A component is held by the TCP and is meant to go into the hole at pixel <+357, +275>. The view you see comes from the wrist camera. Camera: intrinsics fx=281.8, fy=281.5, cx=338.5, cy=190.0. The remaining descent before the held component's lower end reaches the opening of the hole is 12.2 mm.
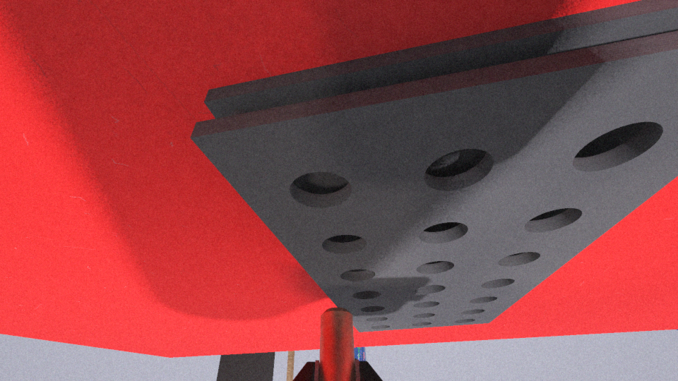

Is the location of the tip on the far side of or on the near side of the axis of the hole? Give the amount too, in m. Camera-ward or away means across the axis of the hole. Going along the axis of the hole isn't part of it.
far side, 0.0061 m
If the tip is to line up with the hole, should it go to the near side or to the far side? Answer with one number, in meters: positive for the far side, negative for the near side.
-0.0061
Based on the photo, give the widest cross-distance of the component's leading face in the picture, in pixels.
22 px
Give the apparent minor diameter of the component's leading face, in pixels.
8 px
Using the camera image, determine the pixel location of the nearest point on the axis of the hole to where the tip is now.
(360, 306)
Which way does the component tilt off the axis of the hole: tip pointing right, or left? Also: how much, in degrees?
right, 1°
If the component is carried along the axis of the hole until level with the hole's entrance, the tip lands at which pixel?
(335, 281)
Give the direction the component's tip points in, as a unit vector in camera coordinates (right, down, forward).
[-0.01, -0.75, 0.67]
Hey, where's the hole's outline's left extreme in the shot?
(340, 276)
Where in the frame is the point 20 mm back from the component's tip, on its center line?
(337, 368)
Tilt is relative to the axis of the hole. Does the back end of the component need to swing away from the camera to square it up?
Yes
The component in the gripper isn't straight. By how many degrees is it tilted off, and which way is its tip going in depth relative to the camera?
6°, tip away from the camera
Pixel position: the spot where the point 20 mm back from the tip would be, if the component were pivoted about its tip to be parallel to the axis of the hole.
(338, 369)
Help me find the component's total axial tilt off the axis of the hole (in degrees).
6°
